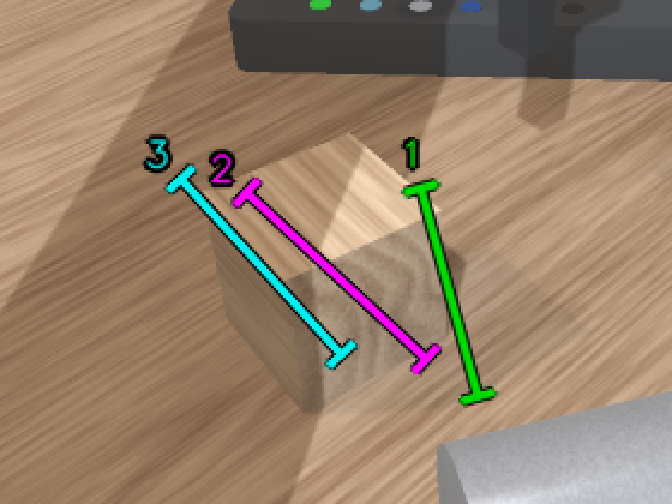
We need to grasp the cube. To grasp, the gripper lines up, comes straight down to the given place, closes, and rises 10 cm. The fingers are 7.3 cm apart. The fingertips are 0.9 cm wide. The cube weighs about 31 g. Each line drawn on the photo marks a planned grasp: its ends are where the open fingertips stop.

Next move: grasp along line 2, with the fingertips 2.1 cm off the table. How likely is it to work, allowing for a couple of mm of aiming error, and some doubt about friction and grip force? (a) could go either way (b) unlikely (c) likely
c
